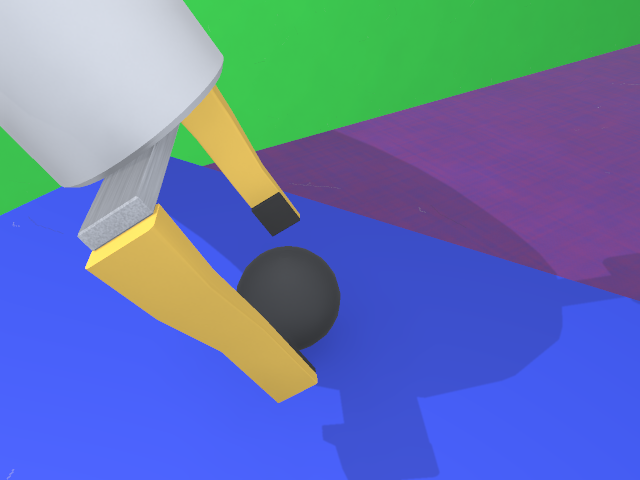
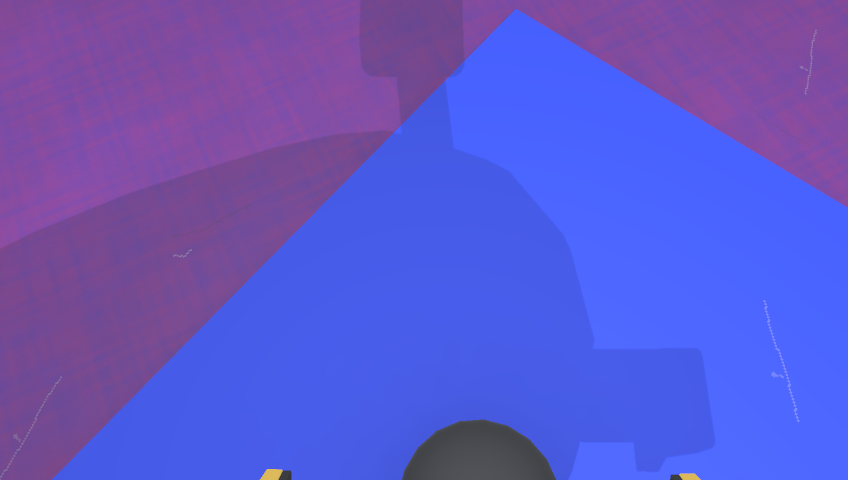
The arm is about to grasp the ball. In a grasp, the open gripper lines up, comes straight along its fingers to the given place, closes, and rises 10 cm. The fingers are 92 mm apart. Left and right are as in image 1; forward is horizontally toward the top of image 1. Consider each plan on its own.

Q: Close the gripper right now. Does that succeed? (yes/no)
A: yes

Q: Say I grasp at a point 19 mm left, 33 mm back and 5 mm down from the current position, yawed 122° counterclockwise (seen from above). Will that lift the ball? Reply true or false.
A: false

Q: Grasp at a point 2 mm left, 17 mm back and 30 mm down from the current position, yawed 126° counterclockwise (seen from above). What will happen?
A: A finger hits the table on the way in.

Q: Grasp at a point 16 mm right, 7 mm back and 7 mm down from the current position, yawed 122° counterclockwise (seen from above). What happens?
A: It slips out as the fingers close.

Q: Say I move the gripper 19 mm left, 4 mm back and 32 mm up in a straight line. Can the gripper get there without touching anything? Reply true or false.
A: true

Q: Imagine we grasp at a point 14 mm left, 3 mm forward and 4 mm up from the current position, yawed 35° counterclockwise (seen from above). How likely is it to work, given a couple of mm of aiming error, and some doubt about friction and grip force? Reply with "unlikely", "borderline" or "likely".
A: borderline

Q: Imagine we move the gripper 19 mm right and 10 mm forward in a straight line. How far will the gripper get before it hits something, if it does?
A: All the way

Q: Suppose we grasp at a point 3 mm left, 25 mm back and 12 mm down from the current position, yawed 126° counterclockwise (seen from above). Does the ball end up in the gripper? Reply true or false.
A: false

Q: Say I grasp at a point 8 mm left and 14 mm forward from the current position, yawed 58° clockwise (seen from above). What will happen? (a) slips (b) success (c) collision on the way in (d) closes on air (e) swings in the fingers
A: a

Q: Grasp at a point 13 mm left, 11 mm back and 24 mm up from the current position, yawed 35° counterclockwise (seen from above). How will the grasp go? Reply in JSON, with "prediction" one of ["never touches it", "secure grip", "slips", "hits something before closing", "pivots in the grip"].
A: {"prediction": "never touches it"}
